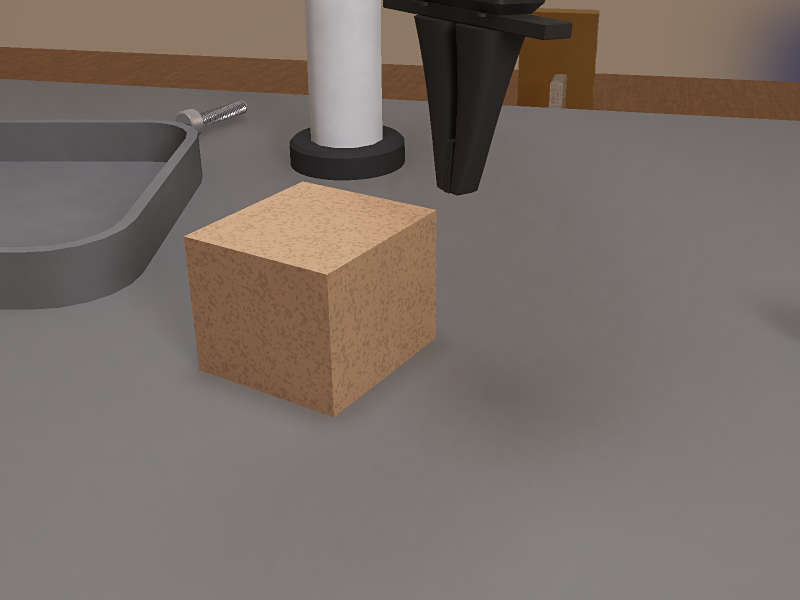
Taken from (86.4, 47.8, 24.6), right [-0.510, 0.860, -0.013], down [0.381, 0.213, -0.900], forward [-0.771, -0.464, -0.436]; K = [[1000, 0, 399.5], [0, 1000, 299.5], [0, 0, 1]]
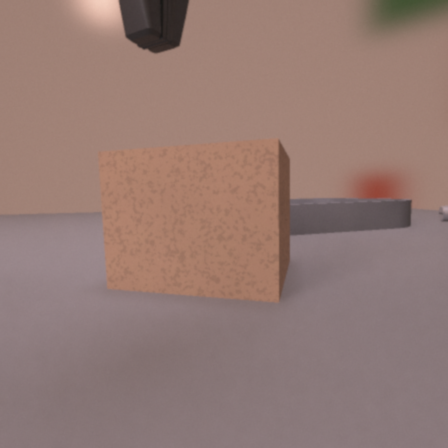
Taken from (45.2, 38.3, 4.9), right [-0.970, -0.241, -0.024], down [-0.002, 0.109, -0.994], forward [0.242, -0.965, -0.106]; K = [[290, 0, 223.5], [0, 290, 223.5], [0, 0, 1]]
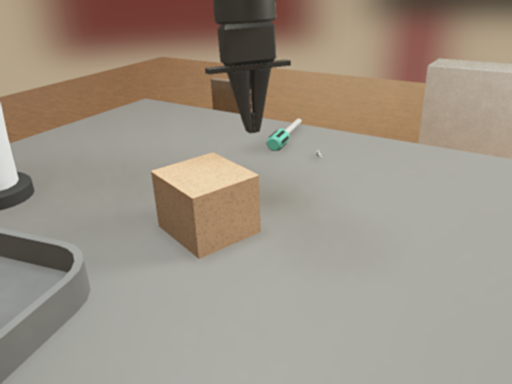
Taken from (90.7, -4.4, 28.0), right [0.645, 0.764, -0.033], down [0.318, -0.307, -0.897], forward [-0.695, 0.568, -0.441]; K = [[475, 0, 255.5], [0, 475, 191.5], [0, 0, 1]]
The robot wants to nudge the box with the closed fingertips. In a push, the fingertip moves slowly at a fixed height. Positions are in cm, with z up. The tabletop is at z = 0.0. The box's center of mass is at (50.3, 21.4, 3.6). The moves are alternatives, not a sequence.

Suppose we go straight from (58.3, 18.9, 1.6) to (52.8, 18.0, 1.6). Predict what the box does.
It slides, and turns clockwise by about 25° (seen from above).

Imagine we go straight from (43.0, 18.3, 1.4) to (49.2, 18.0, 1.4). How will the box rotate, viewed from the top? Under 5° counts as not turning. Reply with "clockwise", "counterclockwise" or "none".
counterclockwise

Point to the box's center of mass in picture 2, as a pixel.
(210, 215)
